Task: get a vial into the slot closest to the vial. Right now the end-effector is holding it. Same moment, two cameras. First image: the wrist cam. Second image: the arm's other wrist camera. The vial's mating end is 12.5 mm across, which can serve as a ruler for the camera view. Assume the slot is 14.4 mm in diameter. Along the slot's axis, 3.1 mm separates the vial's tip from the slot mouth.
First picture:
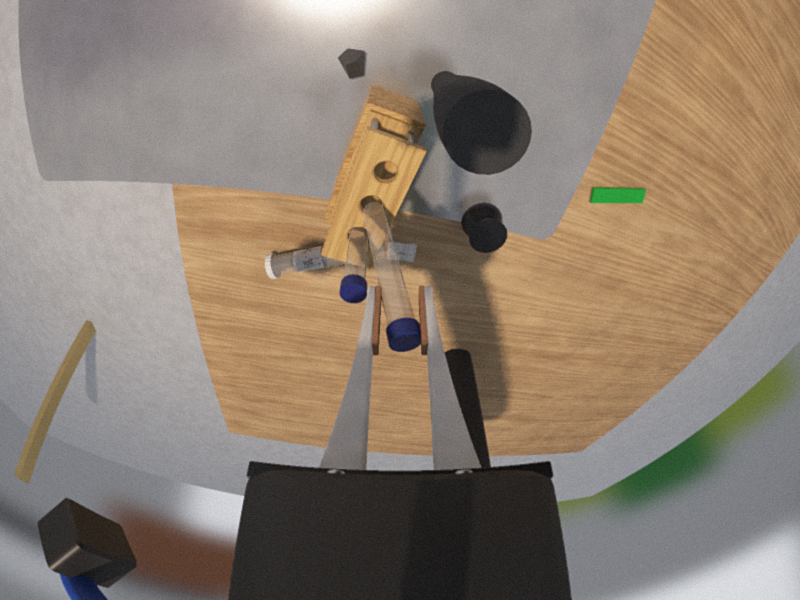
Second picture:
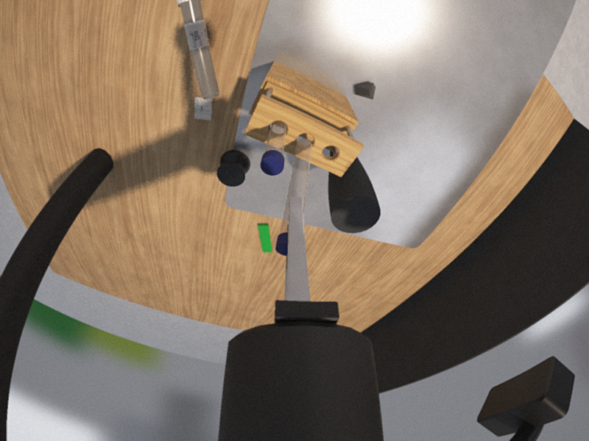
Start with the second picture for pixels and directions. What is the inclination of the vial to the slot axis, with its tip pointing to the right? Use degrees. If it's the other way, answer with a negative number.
6
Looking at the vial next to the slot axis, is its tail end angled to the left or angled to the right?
left
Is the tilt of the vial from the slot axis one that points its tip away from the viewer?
no
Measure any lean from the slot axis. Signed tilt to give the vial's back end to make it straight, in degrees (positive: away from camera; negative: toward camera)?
-9°
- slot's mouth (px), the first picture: [371, 206]
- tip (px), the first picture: [373, 209]
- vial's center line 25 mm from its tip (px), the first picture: [379, 234]
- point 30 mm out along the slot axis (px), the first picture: [369, 233]
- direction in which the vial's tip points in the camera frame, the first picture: [-0.19, -0.74, 0.64]
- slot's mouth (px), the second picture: [305, 141]
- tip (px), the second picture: [304, 144]
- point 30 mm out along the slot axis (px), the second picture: [305, 160]
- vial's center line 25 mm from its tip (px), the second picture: [301, 164]
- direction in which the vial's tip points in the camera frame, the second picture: [0.12, -0.80, 0.59]
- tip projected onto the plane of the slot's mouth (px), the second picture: [304, 142]
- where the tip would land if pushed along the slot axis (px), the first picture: [373, 207]
